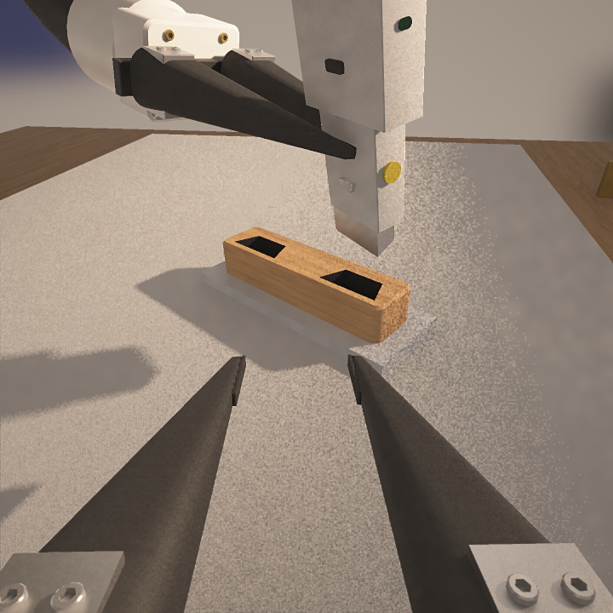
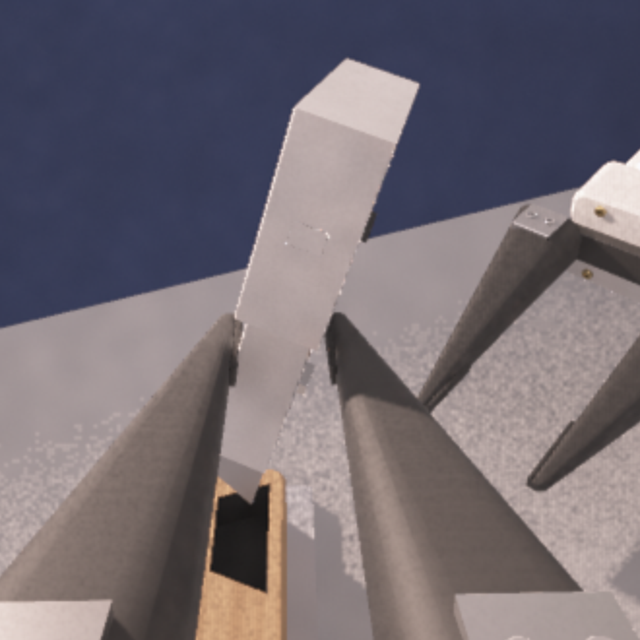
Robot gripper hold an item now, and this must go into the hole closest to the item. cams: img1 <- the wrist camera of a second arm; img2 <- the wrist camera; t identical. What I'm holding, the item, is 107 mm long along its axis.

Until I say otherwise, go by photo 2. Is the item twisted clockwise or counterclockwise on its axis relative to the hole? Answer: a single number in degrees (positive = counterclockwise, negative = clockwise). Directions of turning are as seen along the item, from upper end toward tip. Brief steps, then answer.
Across its tip, its midline runs from (223, 441) to (267, 460)
Matched to the hole, that would run from (222, 446) to (268, 455)
So it's rolled about 16° clockwise
Answer: -16

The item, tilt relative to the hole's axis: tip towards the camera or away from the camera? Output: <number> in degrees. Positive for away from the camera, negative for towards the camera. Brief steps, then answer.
If it were straight, the item would be seen about 42° from end-on
It's seen about 43° from end-on
Its upper end leans 43 - 42 = 1° away from the camera, so its tip points towards the camera
Answer: -1

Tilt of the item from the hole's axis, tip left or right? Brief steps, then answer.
Tip at (245, 451)
50 mm back along its center line: (292, 312)
If it were straight, that would be at (252, 307)
The difference has a component of 40.5 px right
At about 4.07 px/mm, that's 40.5 / 4.07 = 10.0 mm
Its upper end leans asin(10.0 / 50) = 12° that way, so its tip points left
Answer: Left

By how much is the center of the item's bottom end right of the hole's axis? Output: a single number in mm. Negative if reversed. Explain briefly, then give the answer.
Tip at (245, 451), hole at (241, 533)
Gap along the axis ≈ 27.7 mm
Pushed straight in, it lands at (242, 514)
Its miss has a component of 0.2 px right
Scale that way ≈ 3.34 px/mm
Offset = 0.2 / 3.34 = 0.1 mm
Answer: 0.1

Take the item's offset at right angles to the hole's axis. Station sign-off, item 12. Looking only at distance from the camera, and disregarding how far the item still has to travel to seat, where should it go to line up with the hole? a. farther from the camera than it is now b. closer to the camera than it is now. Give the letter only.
b

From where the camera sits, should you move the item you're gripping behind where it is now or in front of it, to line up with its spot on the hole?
In front

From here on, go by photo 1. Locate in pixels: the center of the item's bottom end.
(367, 237)

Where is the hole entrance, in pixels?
(354, 282)

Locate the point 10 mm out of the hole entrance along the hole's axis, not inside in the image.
(355, 265)

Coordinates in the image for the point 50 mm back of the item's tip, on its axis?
(361, 136)

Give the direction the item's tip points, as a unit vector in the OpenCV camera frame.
[0.15, 0.73, 0.67]

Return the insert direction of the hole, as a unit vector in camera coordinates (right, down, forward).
[0.02, 0.83, 0.55]

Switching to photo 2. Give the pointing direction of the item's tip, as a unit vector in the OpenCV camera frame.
[-0.27, 0.84, 0.47]

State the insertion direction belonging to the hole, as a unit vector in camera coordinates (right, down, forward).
[-0.07, 0.87, 0.50]

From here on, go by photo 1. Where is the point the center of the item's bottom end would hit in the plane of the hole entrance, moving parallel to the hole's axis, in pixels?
(364, 286)

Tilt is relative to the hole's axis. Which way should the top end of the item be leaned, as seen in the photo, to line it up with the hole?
Right

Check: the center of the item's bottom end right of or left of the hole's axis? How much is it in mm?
Right, 5.1 mm

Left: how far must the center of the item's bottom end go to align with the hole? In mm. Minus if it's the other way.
5.1
